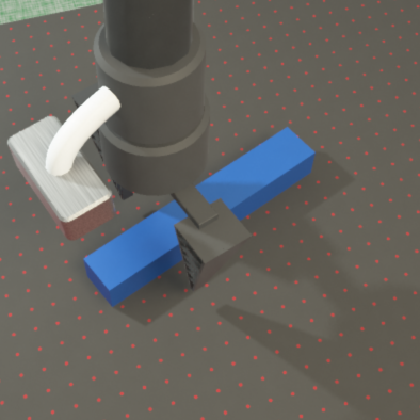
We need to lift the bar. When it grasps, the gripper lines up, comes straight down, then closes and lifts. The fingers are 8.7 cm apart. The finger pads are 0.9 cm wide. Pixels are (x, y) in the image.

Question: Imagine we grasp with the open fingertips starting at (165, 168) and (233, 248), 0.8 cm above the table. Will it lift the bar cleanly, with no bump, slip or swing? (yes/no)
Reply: yes
